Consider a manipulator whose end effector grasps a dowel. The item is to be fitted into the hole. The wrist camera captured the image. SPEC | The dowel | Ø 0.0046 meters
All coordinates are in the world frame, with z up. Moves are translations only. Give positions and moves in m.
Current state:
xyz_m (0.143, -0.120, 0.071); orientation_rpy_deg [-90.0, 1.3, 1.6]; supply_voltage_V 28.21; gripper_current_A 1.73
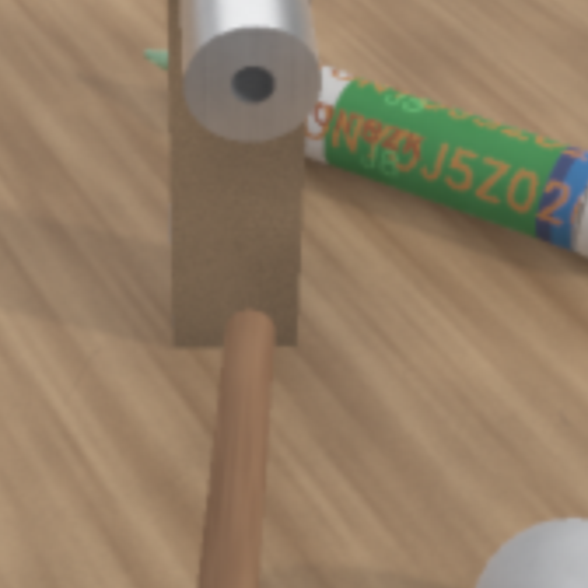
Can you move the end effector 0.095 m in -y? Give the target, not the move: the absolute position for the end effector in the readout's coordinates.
(0.143, -0.215, 0.071)
